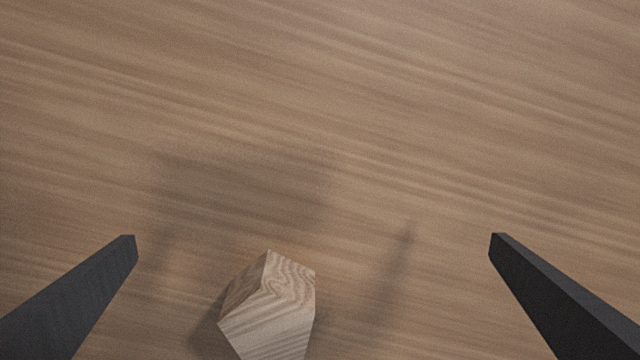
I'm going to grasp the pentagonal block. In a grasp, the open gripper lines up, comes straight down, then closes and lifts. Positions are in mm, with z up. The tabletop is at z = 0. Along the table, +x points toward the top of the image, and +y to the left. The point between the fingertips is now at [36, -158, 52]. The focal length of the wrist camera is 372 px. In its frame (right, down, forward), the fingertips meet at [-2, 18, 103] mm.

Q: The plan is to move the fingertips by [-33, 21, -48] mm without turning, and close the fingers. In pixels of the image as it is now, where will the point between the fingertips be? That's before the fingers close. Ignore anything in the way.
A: [264, 254]

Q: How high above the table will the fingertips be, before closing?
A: 5 mm

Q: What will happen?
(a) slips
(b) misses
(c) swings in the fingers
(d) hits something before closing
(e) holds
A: a

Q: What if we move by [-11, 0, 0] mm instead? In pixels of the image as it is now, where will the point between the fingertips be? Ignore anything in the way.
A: [314, 278]
